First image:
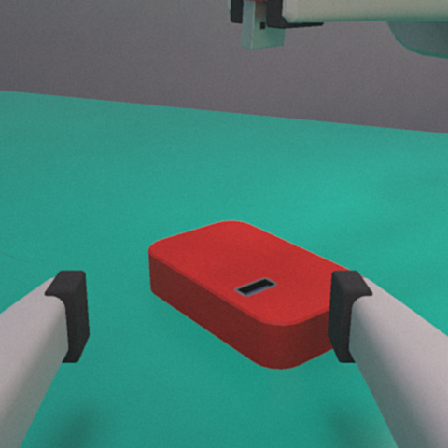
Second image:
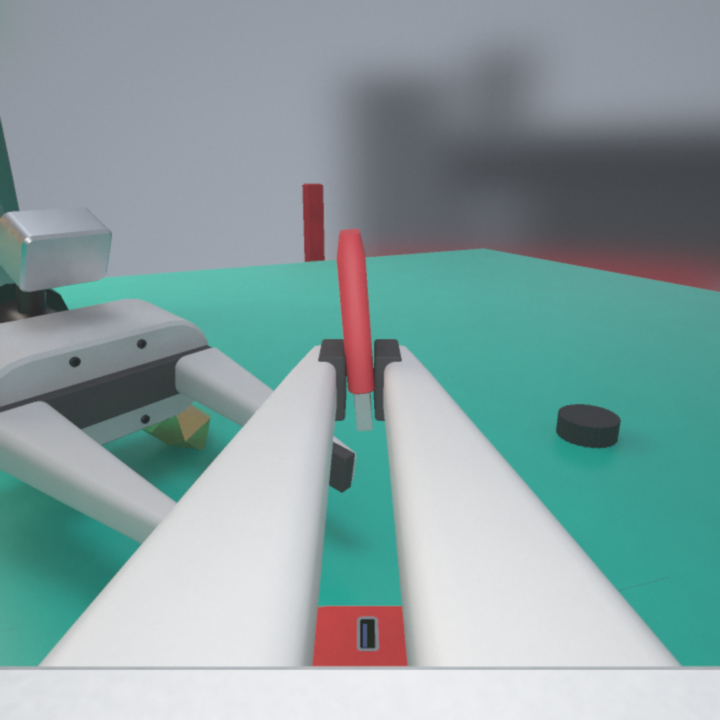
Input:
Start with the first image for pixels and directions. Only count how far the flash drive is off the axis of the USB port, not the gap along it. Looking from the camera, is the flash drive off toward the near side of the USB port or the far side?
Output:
Near side
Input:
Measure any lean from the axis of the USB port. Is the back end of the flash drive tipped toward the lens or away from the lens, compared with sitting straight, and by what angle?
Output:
Toward the lens, 3°
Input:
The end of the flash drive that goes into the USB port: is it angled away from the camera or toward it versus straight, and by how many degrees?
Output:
Away from the camera, 3°
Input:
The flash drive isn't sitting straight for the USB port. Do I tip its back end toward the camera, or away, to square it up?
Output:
Away
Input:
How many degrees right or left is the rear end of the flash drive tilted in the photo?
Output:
3° right.
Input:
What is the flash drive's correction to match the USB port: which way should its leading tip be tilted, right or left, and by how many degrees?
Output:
Right, 3 degrees
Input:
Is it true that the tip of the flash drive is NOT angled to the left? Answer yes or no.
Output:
no
